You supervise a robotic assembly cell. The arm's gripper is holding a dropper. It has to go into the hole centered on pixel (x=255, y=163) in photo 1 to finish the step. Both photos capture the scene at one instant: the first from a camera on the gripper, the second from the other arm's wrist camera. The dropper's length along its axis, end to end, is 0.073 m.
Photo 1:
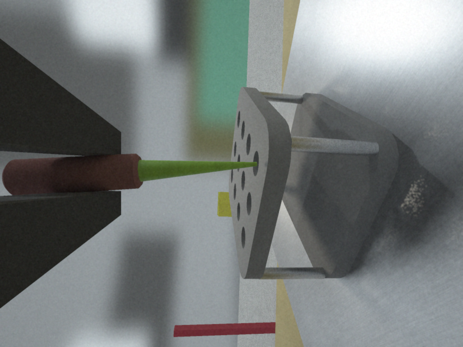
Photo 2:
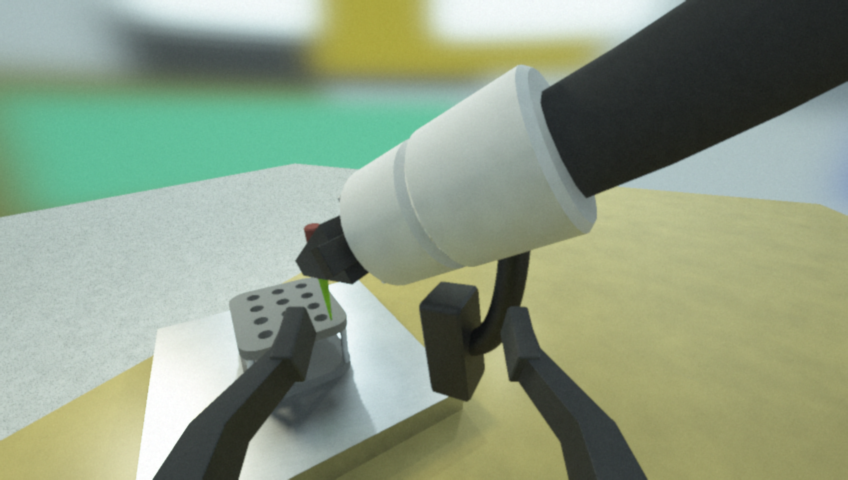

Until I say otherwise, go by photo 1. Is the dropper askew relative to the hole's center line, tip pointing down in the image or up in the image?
up
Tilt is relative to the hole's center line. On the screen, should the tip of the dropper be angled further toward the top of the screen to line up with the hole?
No
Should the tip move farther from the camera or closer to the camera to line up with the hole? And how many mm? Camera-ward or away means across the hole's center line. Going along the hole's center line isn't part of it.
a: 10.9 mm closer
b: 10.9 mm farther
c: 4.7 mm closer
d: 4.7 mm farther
b
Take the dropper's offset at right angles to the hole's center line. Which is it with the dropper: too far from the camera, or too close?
Too close to the camera, 10.9 mm.
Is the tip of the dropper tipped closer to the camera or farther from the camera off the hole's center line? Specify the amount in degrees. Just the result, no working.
1 deg farther
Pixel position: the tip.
x=256, y=164
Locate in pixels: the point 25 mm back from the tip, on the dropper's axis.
x=180, y=168
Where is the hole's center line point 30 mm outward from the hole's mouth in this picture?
x=174, y=159
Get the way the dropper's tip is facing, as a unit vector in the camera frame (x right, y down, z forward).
[0.99, -0.06, 0.14]
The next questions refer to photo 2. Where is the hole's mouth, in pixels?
x=320, y=317
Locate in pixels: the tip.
x=331, y=319
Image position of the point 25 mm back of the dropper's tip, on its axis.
x=325, y=290
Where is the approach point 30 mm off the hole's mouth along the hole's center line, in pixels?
x=316, y=280
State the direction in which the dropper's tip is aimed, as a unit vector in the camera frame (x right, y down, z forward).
[0.04, 0.89, 0.45]
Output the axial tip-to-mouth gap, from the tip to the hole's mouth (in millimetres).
2.2
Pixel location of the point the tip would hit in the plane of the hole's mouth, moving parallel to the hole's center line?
x=331, y=322
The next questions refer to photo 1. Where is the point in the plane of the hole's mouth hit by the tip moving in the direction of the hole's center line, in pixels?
x=263, y=164
